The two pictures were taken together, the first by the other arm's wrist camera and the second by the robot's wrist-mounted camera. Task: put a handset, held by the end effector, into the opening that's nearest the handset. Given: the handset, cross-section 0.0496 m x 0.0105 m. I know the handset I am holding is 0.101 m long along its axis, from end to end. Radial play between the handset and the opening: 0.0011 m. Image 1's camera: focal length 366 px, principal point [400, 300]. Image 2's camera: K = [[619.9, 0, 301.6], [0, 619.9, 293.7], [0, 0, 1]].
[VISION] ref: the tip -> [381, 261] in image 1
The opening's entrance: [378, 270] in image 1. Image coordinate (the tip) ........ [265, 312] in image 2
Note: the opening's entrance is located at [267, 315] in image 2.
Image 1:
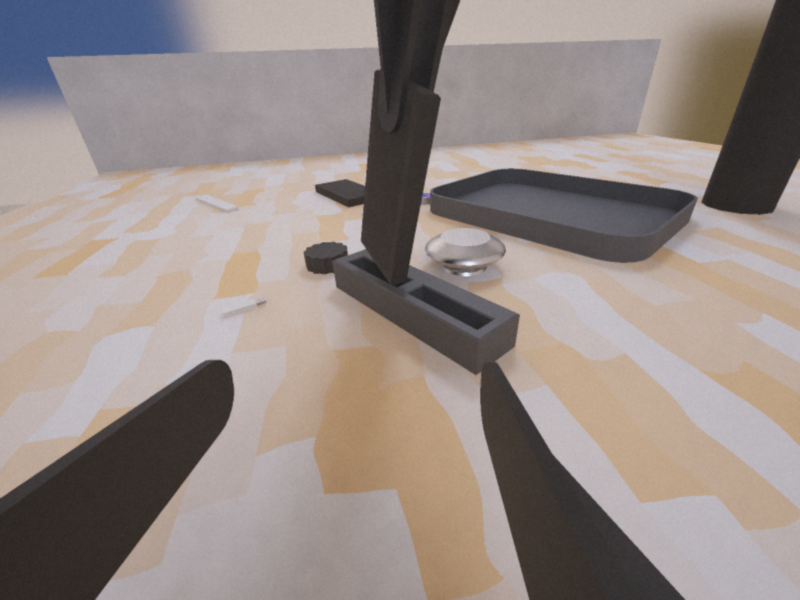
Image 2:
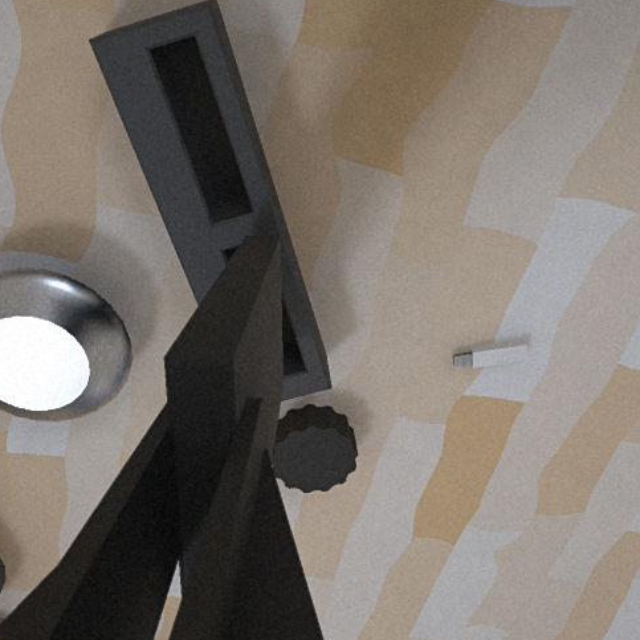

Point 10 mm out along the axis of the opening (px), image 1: [377, 256]
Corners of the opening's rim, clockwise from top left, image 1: [348, 261], [363, 256], [412, 279], [396, 286]
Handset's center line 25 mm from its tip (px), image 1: [386, 226]
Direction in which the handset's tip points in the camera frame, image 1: [-0.14, 0.76, 0.63]
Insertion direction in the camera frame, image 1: [0.04, 0.86, 0.51]
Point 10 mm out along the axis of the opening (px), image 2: [267, 330]
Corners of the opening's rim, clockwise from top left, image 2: [223, 251], [262, 240], [306, 371], [271, 380]
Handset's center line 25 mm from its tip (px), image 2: [257, 340]
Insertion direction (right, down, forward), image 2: [-0.06, -0.47, 0.88]
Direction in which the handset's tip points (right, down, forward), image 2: [0.04, -0.27, 0.96]
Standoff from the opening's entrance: 8 mm
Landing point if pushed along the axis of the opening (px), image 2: [265, 300]
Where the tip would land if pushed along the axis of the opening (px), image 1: [382, 273]
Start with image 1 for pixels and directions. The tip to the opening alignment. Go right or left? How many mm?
2 mm left
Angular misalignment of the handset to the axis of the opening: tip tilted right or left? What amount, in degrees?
9.5° left
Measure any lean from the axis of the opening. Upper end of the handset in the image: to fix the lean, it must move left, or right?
left
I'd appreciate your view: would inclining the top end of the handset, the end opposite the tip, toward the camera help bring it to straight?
No
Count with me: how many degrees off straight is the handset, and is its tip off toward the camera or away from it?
9.9 degrees, away from the camera.
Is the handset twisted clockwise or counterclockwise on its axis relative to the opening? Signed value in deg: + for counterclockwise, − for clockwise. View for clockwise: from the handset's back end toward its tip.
-15.0
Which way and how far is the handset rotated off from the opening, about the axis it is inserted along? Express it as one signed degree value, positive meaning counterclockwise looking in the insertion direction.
-15.0°
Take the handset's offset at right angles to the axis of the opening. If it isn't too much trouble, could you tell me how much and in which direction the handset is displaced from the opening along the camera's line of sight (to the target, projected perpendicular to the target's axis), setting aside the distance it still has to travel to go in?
5 mm toward the camera
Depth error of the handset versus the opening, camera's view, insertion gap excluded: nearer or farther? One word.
nearer
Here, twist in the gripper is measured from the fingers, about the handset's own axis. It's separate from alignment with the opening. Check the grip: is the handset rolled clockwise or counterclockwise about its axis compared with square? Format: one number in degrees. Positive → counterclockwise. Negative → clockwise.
0.0
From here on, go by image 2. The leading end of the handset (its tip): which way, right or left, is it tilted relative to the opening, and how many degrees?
Right, 5.5°
